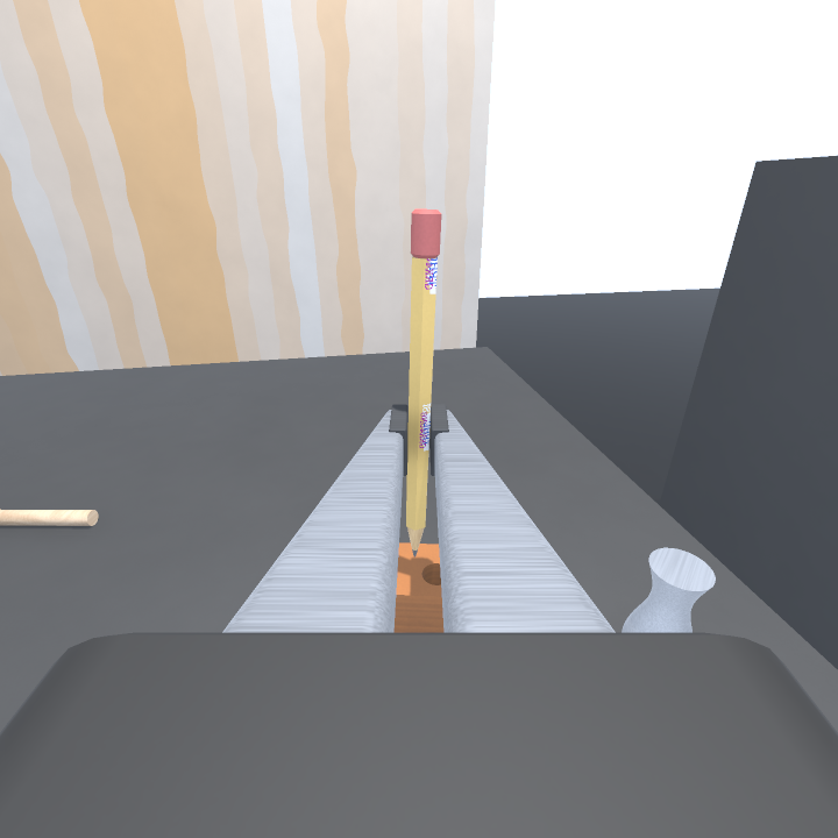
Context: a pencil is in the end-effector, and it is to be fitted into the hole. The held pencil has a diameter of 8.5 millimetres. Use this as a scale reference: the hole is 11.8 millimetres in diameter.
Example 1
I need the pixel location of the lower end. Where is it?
(414, 556)

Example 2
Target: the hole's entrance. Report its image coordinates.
(436, 574)

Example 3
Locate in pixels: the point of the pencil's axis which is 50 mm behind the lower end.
(418, 447)

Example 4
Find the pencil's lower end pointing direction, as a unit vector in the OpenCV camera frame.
[-0.03, 0.90, 0.44]

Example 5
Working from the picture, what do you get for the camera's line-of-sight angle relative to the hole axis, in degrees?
45°

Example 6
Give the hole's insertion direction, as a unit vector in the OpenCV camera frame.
[0.00, 0.90, 0.44]

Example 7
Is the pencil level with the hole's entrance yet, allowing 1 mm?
No

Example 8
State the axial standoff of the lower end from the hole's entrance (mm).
6.7 mm

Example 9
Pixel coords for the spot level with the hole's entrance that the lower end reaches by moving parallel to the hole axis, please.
(414, 568)

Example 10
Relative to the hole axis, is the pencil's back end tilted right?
Yes

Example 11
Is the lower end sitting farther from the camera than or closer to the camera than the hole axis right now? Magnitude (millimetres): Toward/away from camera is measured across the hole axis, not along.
Farther, 2.6 mm

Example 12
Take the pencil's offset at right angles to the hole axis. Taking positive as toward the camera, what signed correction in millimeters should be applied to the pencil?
+2.6 mm
